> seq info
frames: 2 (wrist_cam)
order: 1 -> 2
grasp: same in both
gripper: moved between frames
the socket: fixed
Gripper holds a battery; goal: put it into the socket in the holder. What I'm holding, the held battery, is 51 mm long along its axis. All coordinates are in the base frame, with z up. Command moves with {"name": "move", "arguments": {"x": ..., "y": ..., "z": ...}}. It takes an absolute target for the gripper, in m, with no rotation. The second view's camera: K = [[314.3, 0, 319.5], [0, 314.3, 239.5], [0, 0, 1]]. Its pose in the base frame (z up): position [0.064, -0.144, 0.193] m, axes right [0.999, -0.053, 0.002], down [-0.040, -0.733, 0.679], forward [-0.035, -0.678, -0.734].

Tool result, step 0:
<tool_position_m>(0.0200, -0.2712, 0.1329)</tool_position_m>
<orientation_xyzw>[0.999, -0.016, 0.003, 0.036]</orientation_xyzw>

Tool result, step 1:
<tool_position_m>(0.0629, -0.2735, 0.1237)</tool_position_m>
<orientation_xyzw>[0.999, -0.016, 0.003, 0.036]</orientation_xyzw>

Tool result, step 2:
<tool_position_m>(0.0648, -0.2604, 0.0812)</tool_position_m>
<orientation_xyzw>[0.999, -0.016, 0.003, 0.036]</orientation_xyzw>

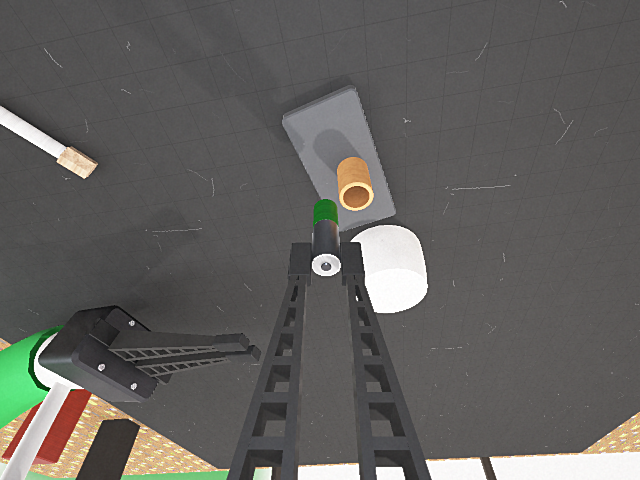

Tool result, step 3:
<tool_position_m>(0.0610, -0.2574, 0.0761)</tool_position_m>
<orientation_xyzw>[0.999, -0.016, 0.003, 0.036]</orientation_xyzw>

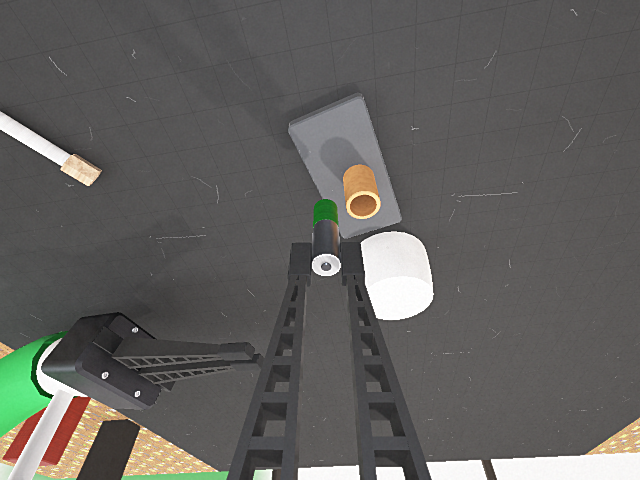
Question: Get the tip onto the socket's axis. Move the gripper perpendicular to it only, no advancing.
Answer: {"name": "move", "arguments": {"x": 0.0838, "y": -0.2576, "z": 0.0761}}

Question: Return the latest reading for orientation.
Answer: [0.999, -0.016, 0.003, 0.036]

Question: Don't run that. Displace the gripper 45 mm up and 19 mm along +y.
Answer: {"name": "move", "arguments": {"x": 0.0610, "y": -0.2384, "z": 0.1211}}
